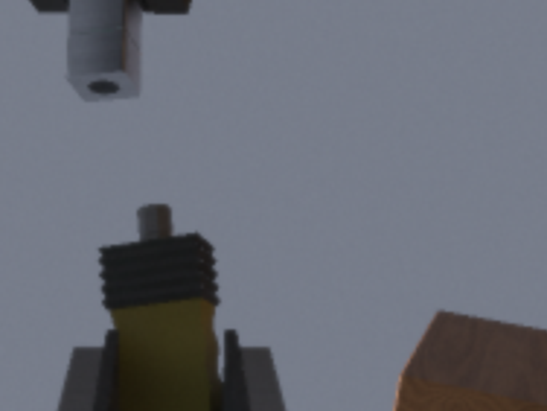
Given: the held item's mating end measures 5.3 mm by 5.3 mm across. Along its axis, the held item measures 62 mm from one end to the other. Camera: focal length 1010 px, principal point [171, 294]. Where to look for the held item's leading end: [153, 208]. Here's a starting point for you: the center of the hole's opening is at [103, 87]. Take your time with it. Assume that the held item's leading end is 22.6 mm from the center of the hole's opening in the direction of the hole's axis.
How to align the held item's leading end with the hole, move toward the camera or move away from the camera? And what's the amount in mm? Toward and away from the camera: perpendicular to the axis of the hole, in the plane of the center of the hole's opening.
Away, 3 mm
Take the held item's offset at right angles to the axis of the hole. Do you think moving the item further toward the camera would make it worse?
Yes
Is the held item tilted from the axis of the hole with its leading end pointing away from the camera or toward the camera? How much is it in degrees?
Toward, 3 degrees
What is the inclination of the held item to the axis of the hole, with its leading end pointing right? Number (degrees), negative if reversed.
-6
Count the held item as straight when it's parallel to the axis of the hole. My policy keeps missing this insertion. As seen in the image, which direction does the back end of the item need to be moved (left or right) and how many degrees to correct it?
Left, 6 degrees
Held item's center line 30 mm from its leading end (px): [170, 387]
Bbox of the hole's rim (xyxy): [87, 80, 120, 94]
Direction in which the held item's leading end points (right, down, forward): [-0.09, -0.98, 0.17]
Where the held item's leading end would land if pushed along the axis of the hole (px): [156, 82]
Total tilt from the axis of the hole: 7 degrees
